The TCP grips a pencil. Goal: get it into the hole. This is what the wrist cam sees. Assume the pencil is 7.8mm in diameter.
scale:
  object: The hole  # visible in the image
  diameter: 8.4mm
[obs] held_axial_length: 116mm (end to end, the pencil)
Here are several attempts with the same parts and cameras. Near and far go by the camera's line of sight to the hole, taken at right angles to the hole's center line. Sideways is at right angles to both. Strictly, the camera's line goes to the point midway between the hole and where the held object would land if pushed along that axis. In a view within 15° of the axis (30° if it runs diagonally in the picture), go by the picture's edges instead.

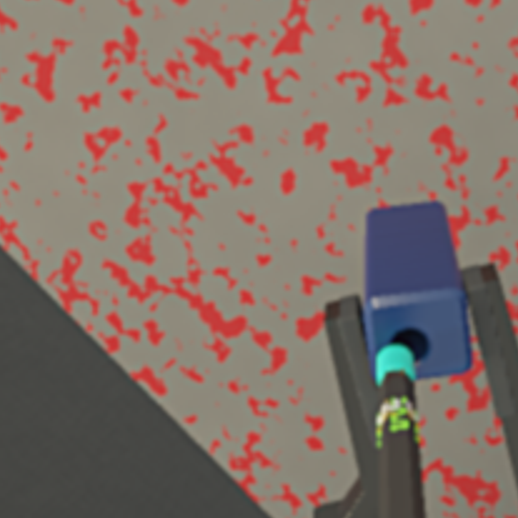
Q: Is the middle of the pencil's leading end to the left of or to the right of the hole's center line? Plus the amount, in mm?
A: Left, 3.4 mm
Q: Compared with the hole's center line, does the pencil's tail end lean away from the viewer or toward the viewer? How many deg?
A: 0.0°
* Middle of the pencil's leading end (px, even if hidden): [395, 360]
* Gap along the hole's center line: 0.1 mm

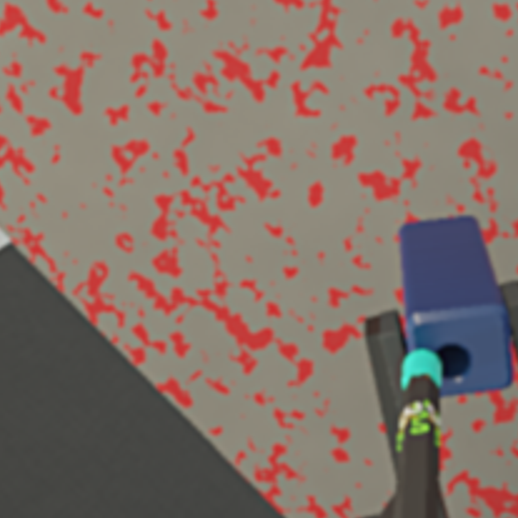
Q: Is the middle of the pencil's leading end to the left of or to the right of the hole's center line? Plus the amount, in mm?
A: Left, 6.4 mm
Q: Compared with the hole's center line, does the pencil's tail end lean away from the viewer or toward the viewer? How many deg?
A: Toward, 0.8°
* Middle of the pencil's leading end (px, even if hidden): [422, 365]
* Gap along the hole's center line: 0.3 mm

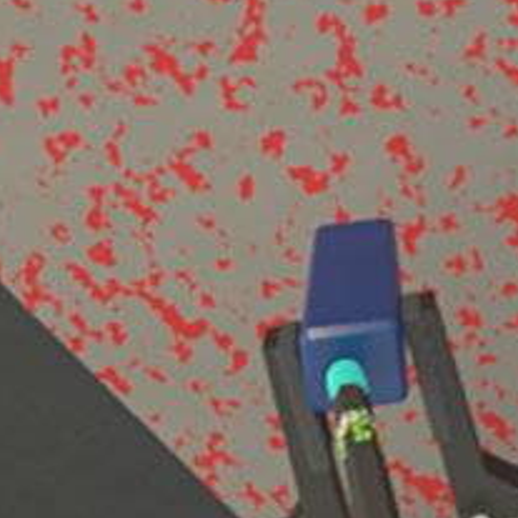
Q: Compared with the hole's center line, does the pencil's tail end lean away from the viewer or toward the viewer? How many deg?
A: Toward, 4.3°
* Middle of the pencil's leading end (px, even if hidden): [345, 375]
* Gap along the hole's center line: 1.8 mm

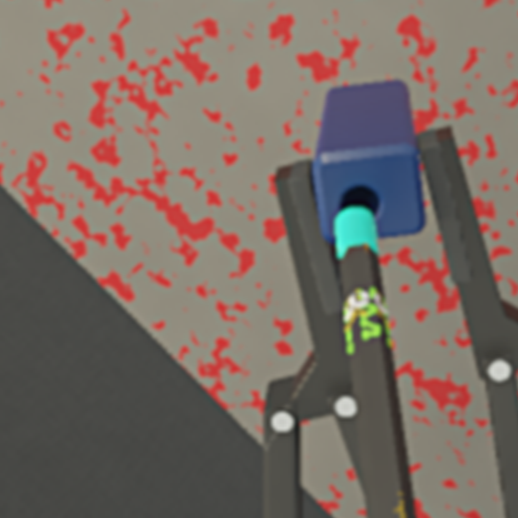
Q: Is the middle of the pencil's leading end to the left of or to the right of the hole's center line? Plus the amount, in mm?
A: Left, 1.1 mm
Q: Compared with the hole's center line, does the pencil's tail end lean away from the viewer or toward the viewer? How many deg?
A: Away, 19.2°
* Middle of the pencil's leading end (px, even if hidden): [354, 220]
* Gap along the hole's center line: 8.2 mm

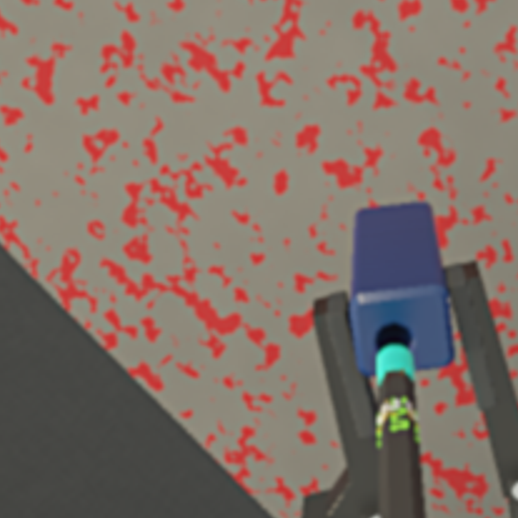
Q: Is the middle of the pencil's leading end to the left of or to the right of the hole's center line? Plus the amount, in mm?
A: 0.0 mm
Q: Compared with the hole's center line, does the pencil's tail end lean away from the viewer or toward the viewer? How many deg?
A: 0.0°
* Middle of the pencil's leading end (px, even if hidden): [395, 360]
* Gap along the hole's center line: 10.4 mm

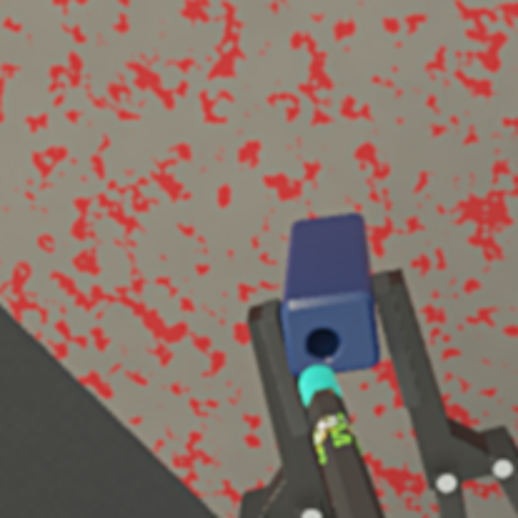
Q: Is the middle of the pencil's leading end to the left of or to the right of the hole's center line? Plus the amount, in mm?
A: Left, 1.1 mm
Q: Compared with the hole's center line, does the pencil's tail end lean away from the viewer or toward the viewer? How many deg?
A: Toward, 2.1°
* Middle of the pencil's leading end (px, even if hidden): [317, 381]
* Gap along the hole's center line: 29.3 mm

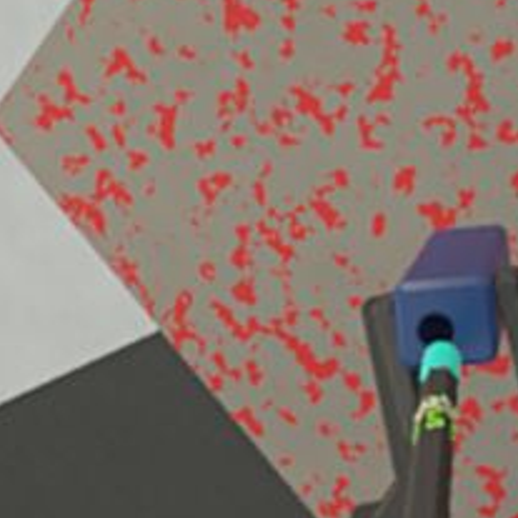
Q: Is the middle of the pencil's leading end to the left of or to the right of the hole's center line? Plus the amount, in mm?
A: Right, 3.5 mm
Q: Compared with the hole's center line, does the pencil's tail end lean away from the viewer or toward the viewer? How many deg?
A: Away, 6.2°
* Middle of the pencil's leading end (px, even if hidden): [442, 357]
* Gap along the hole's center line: 9.3 mm
